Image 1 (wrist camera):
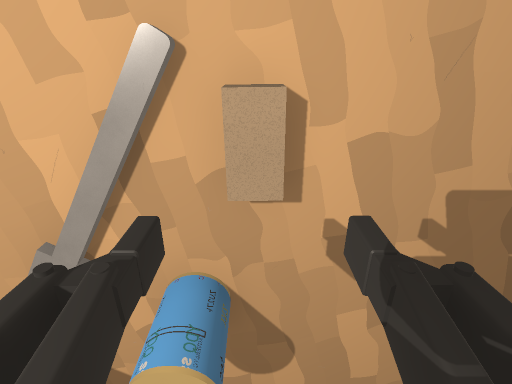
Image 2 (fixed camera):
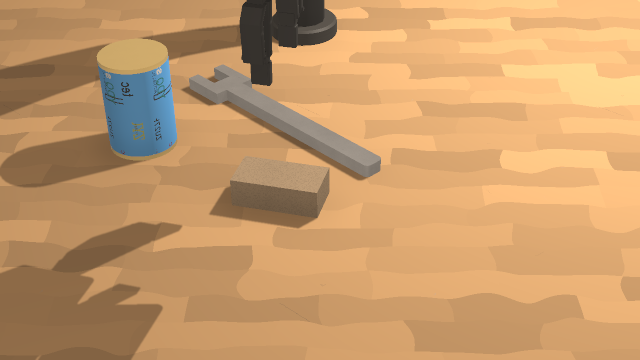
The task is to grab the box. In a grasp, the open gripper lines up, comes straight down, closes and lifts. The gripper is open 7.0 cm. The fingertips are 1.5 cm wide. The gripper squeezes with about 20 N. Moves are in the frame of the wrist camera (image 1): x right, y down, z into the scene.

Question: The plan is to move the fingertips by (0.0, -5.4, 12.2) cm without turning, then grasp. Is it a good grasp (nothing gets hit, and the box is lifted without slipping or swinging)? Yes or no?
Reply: Yes
